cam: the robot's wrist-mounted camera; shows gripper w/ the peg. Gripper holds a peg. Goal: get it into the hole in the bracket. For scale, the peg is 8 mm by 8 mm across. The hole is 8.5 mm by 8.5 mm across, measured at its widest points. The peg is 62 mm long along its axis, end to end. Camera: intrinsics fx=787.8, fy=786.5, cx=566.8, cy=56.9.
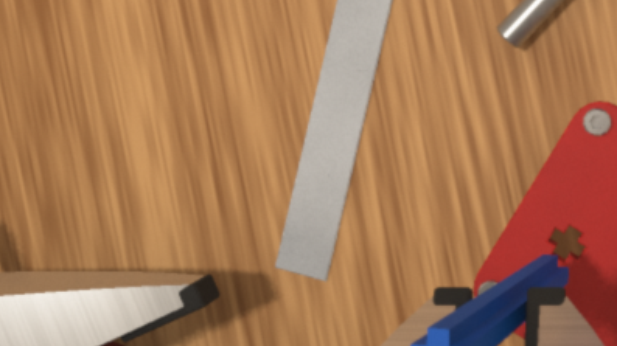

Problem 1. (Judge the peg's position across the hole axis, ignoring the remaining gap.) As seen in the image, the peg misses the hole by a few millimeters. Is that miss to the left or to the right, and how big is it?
To the left, 1.7 mm
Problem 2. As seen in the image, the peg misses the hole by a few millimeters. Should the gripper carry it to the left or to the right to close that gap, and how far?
To the right, 1.7 mm
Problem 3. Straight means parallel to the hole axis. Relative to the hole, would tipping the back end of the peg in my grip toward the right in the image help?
Yes
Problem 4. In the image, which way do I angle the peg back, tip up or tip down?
Tip up
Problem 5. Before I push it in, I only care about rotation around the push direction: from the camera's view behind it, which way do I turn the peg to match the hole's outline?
Clockwise
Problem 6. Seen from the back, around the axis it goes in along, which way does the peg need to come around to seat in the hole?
Clockwise
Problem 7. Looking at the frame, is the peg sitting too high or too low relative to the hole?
Too low
